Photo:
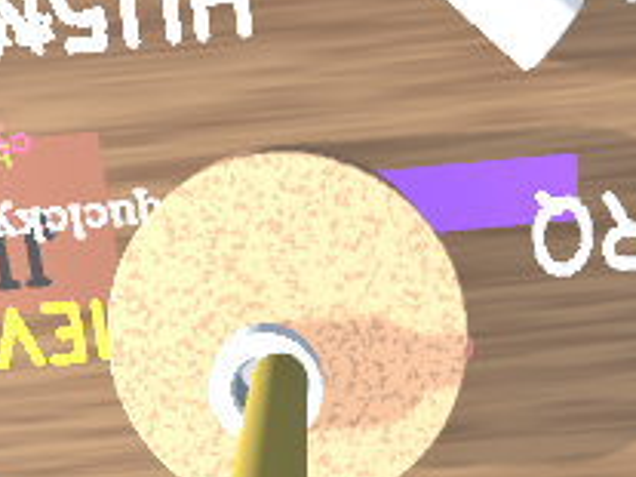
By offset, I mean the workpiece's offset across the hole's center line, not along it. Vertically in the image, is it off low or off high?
High
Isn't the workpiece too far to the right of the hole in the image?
Yes
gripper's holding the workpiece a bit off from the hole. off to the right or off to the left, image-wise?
to the right
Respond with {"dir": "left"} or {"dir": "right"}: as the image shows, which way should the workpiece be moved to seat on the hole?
{"dir": "left"}
